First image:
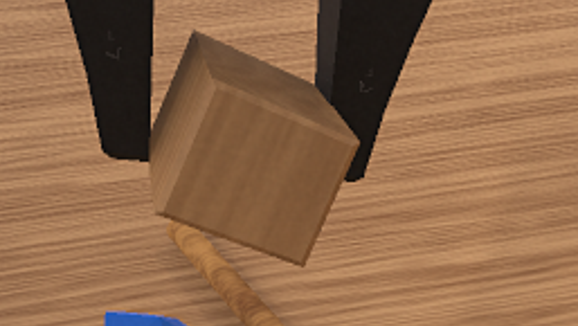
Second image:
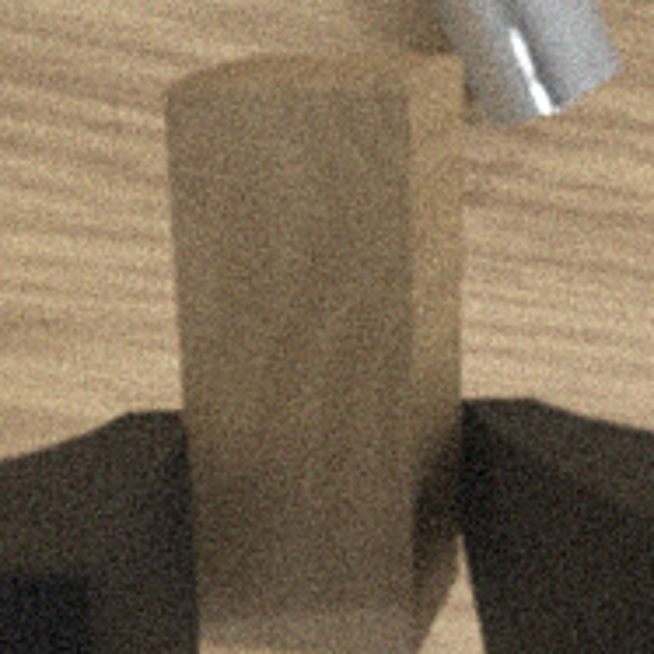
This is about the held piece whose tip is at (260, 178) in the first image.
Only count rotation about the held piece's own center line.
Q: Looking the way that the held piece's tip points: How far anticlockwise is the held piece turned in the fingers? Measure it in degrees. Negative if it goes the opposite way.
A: +18
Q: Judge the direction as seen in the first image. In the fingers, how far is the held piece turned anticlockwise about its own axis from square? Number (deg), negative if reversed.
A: -18
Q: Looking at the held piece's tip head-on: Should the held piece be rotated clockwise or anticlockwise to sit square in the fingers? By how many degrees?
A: Anticlockwise, 18°
